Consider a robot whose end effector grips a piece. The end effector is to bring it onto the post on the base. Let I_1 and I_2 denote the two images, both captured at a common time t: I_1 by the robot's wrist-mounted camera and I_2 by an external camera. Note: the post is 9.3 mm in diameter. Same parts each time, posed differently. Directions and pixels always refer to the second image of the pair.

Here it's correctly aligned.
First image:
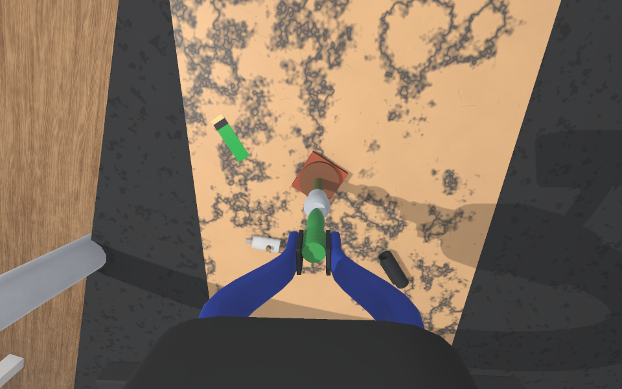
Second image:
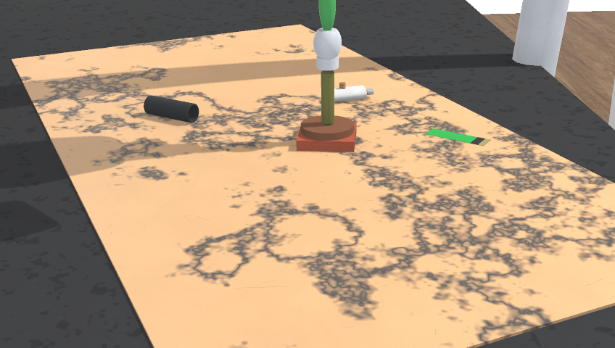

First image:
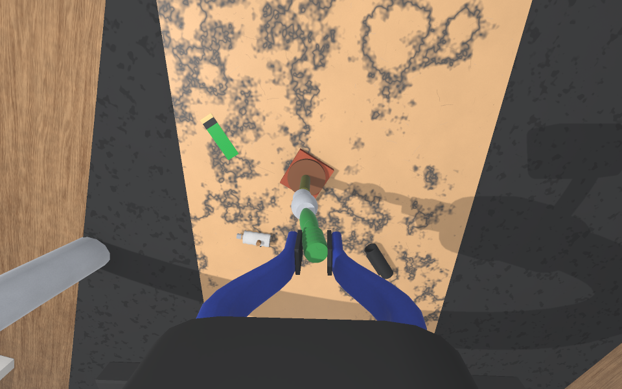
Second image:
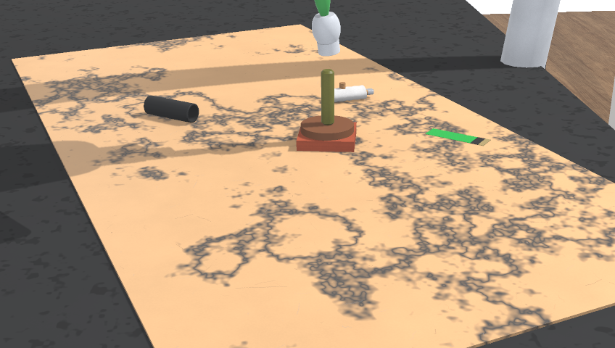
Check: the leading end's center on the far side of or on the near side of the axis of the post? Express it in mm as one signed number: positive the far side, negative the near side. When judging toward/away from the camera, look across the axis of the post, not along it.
-0.6

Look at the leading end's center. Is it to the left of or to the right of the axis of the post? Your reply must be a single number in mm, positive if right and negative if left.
1.3

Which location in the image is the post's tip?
[327, 70]

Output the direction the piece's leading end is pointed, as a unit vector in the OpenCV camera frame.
[0.14, 0.88, 0.46]

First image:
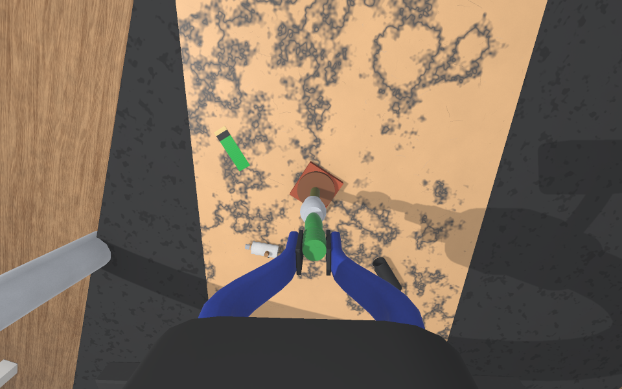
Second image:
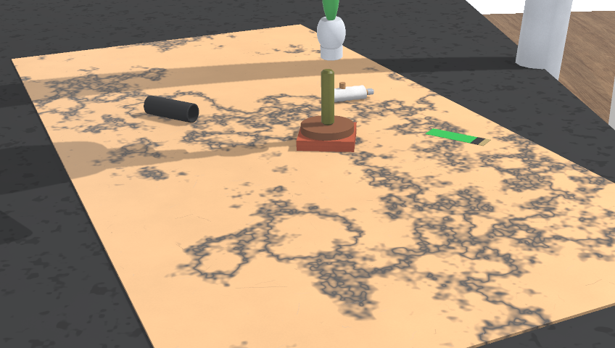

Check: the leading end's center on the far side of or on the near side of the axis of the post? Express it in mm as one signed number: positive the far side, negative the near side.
-4.3

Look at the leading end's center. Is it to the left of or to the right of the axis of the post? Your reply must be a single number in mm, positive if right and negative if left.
2.7

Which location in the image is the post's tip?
[327, 70]

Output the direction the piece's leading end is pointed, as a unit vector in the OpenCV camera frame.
[0.03, 0.88, 0.47]

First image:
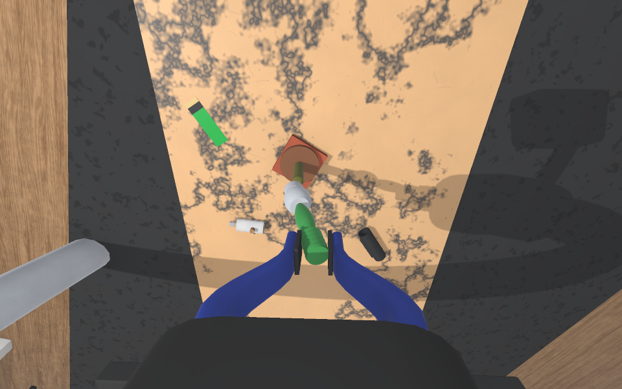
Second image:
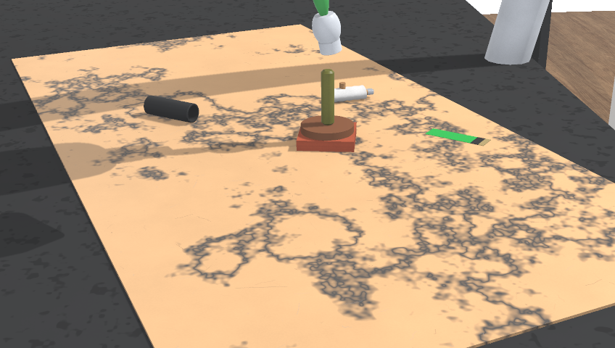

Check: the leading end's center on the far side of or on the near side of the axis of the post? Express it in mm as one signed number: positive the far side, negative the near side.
1.6

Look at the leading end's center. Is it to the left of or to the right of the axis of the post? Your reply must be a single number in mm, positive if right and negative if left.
2.5

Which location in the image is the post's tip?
[327, 70]

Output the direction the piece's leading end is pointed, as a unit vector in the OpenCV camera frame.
[0.20, 0.87, 0.46]

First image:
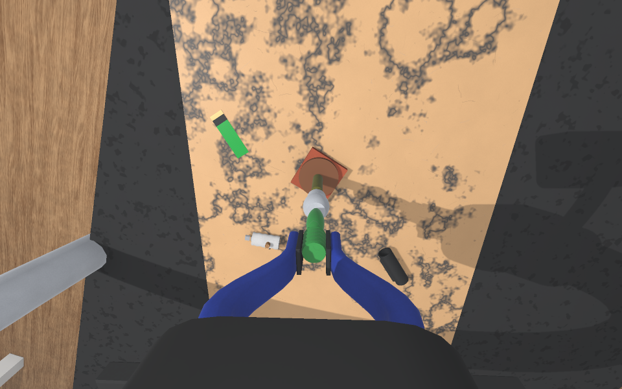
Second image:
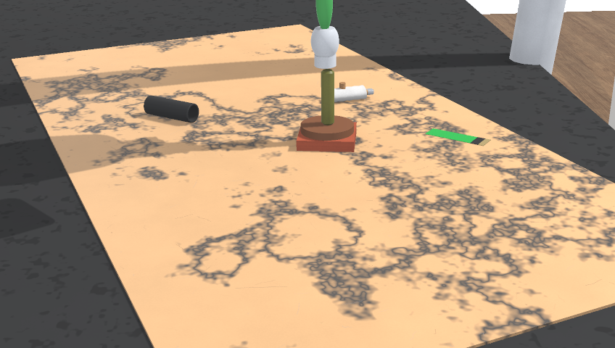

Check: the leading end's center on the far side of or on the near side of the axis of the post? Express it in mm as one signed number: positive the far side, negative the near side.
3.3

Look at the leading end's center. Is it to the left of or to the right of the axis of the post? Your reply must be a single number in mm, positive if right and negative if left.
-1.6

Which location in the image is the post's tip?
[327, 70]

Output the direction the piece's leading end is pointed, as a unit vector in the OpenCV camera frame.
[0.02, 0.92, 0.40]
